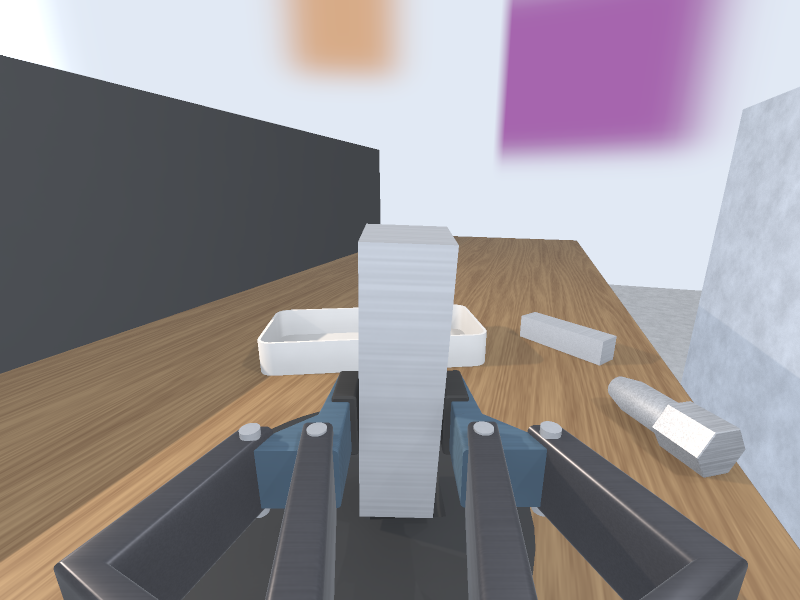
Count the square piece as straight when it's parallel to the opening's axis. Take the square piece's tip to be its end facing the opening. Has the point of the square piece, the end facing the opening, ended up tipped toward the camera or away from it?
Away from it
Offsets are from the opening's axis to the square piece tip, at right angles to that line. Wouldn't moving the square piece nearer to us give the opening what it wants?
No
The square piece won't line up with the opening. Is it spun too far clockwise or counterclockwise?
It's spun 2° too far clockwise.
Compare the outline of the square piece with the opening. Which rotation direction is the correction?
Counterclockwise
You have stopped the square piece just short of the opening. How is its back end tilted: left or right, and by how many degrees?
Right, 2°
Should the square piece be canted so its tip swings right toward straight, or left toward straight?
Right
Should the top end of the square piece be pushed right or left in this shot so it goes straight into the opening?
Left.
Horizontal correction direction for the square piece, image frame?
right
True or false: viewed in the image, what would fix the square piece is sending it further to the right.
True
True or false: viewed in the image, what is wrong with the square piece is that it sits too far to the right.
False
